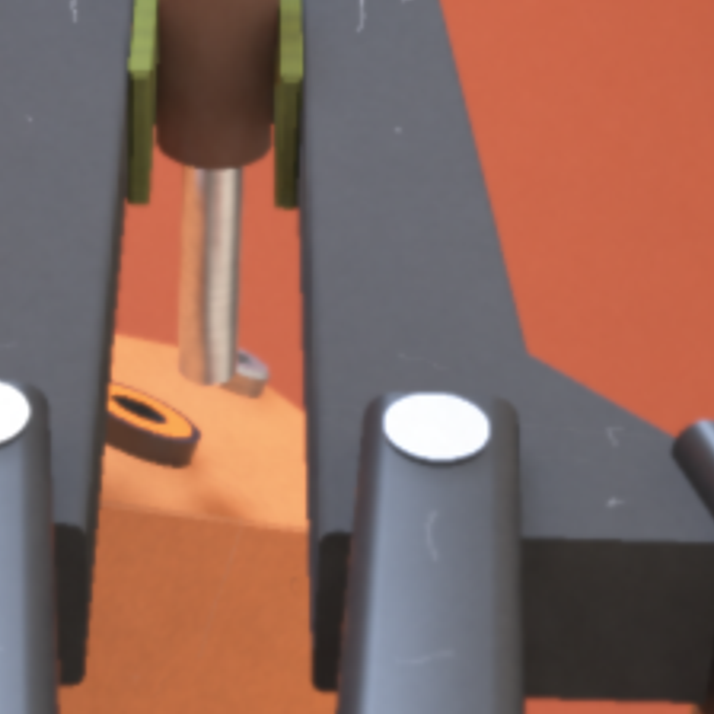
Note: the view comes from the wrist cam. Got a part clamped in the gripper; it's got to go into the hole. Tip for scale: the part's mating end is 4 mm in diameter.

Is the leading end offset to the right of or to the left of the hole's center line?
Right

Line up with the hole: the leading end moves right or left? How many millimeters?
Left, 3.2 mm

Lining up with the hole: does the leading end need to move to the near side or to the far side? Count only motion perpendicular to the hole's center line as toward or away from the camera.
Far side

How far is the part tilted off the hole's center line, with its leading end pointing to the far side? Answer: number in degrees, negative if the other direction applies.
24

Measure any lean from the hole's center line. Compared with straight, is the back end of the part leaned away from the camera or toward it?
Toward the camera

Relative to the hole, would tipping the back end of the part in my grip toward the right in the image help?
Yes

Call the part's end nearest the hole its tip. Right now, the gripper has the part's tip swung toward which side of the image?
Right
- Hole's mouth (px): [139, 409]
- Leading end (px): [207, 374]
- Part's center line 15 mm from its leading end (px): [212, 180]
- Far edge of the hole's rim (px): [142, 402]
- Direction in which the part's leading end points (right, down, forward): [-0.03, 0.89, 0.45]
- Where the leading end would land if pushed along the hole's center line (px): [175, 445]
